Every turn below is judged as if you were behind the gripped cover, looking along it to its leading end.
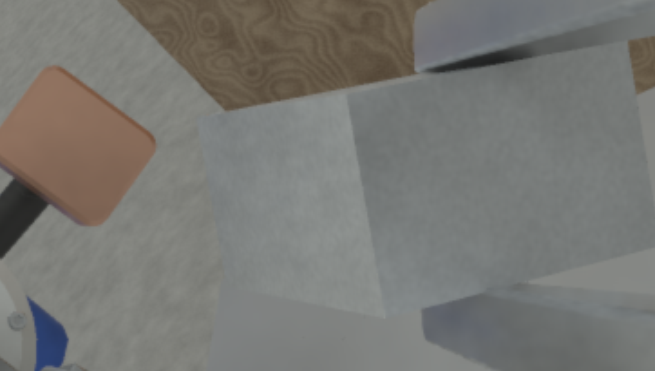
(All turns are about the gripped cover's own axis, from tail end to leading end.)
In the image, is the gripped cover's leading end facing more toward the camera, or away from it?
away
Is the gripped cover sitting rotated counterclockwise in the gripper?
yes
